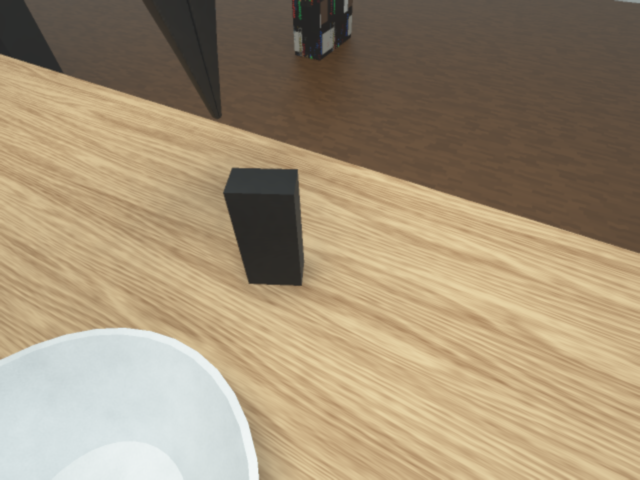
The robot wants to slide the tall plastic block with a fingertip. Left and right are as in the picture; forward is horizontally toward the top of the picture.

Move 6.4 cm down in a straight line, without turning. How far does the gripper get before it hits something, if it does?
All the way
